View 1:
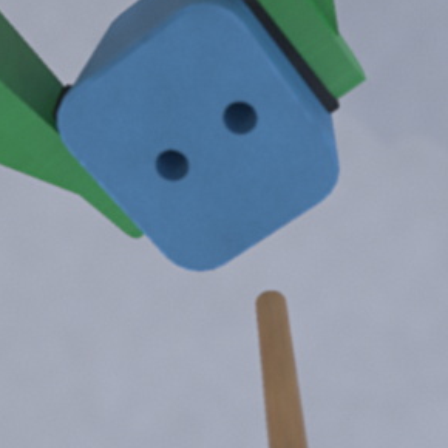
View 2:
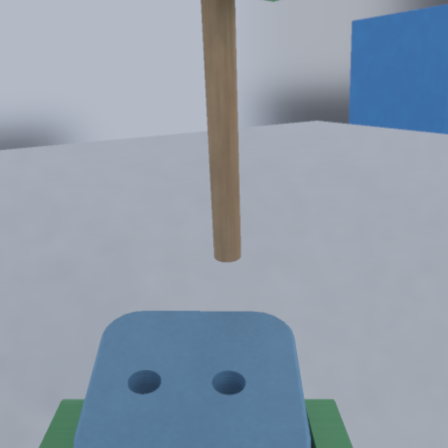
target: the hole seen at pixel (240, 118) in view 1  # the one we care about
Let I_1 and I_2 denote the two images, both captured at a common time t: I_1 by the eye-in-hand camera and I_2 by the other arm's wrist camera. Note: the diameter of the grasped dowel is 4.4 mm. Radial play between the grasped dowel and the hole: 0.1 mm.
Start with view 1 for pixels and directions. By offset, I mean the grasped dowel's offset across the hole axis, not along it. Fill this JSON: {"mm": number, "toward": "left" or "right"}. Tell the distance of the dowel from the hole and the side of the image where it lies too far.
{"mm": 5.4, "toward": "right"}

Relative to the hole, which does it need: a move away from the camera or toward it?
toward

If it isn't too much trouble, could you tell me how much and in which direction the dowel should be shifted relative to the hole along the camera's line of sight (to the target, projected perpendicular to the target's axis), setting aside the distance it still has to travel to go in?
24.6 mm toward the camera

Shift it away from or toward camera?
Toward

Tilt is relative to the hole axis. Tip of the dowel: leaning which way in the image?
Left

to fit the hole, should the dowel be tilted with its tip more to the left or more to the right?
right
